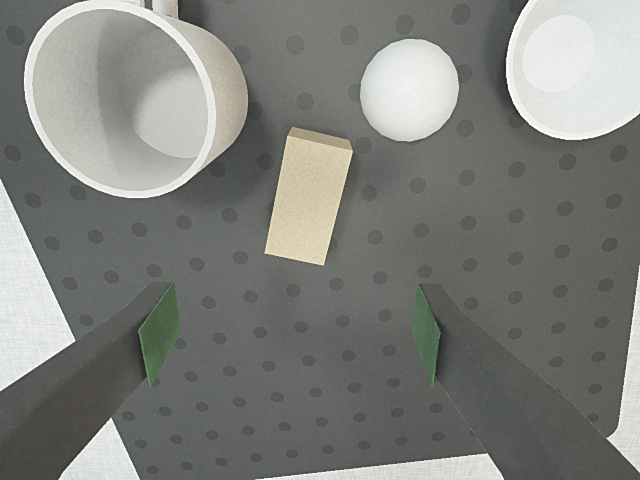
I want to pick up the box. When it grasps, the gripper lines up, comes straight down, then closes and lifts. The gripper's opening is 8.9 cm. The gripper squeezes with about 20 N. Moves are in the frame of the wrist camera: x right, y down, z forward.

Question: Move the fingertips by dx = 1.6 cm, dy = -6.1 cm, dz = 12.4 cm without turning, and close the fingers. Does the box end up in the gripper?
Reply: Yes.

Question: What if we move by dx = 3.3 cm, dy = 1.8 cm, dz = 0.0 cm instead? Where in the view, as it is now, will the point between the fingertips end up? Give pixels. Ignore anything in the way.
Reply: (384, 356)
